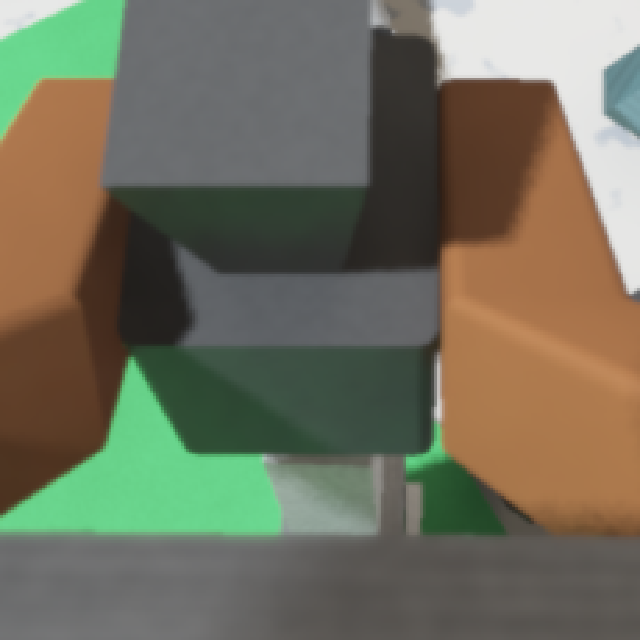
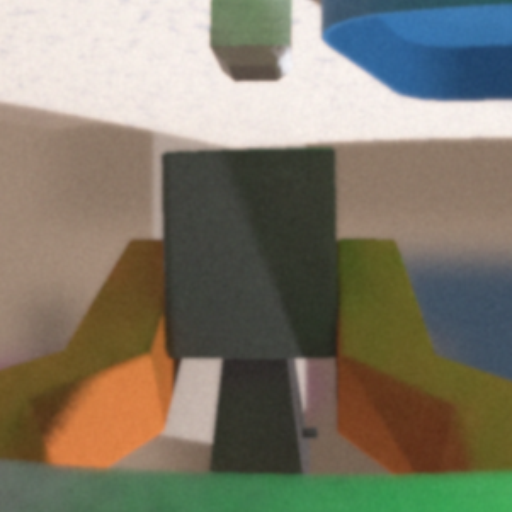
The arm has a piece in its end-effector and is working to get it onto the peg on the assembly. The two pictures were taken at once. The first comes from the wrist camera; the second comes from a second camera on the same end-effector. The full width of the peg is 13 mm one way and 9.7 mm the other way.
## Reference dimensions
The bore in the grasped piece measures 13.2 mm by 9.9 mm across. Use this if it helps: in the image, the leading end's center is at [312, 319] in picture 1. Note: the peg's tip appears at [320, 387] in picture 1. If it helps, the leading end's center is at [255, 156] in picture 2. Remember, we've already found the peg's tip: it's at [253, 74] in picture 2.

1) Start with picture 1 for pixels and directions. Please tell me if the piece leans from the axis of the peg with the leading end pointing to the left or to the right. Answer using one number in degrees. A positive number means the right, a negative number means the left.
0.5

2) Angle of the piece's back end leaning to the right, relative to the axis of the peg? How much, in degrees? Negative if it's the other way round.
-0.5

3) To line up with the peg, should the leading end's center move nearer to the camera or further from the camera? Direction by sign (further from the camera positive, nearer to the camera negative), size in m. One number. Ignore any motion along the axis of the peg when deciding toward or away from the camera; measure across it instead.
-0.003

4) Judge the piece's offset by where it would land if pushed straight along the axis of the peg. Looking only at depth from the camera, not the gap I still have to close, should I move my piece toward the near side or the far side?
Toward the near side.

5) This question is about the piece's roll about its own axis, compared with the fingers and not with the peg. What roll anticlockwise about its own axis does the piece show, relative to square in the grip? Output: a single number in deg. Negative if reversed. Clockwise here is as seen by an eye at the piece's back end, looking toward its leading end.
0.0

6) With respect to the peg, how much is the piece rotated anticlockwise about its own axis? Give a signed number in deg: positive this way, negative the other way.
1.4

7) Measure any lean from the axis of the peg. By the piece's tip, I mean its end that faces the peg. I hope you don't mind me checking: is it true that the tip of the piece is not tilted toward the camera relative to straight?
No

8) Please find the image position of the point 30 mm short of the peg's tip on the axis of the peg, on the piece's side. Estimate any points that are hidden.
[294, 255]

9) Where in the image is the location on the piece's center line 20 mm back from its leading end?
[290, 208]

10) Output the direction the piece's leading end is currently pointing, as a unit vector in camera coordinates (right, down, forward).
[0.03, 0.47, 0.88]

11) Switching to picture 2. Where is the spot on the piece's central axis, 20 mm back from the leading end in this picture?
[258, 309]

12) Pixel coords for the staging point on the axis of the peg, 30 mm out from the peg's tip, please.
[252, 308]

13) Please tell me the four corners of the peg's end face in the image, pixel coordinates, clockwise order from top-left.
[227, 65], [274, 65], [277, 81], [234, 82]

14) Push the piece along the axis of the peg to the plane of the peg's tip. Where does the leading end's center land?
[256, 78]

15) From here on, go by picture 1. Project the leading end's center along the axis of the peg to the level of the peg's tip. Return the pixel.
[319, 359]

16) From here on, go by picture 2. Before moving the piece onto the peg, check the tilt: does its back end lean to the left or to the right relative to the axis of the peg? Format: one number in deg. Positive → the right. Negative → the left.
1.0

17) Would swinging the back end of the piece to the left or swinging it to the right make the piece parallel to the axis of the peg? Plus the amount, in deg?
1.0° left
